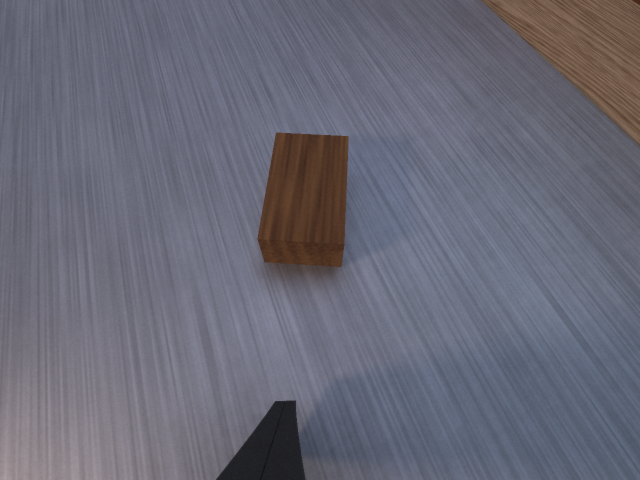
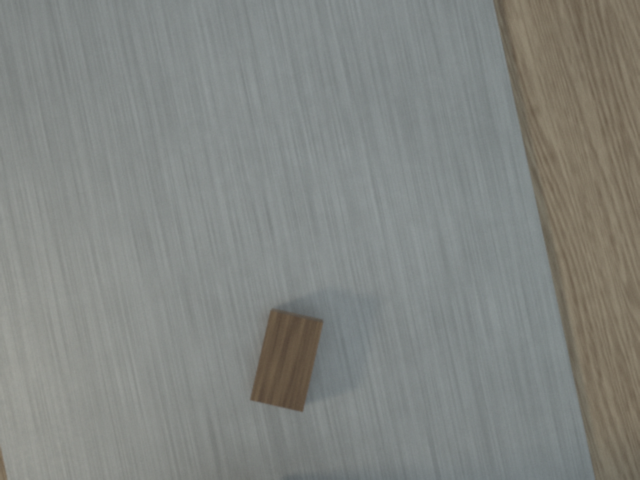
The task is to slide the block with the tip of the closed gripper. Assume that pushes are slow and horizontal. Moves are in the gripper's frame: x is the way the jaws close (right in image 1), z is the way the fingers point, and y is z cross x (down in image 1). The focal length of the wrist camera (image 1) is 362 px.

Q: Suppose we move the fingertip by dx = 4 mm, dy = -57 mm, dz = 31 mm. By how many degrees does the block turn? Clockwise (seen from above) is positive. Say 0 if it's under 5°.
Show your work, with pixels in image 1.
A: The push goes from (286, 429) to (302, 238).
In image 1, it goes mostly up.
The center of mass is at (307, 197). Projected to the push's height, it's at (307, 202).
The push's line passes through the center of mass.
Pushing up, through the center of mass, slides it with almost no turn.
Answer: 0
